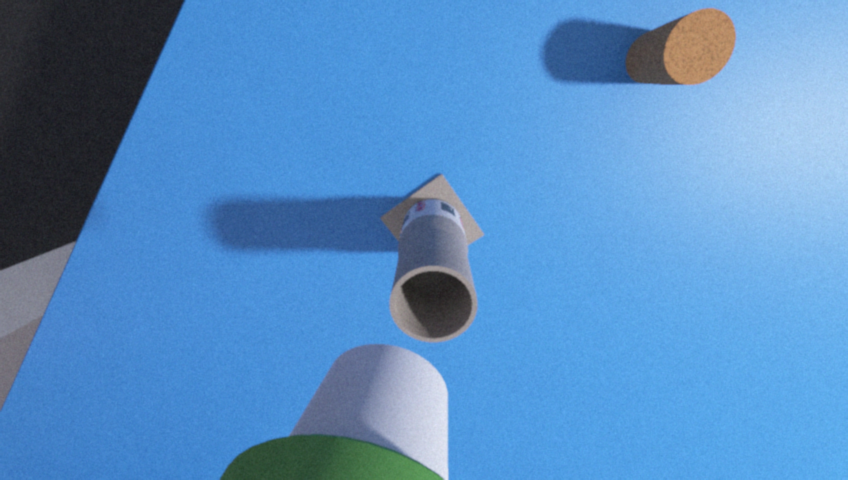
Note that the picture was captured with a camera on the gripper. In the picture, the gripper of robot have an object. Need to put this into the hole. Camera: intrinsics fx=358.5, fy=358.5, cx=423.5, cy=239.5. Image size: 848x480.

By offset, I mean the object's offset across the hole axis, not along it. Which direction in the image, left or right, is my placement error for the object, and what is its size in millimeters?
Left, 12.5 mm
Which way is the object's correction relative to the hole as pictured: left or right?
Right
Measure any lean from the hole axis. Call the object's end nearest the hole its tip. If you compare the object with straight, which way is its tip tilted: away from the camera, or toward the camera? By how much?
Toward the camera, 5 degrees
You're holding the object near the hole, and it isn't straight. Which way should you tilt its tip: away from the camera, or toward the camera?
away
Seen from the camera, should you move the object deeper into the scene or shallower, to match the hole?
Deeper
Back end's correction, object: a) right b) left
a
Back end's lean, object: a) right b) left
b
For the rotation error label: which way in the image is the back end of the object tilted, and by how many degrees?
Left, 6°
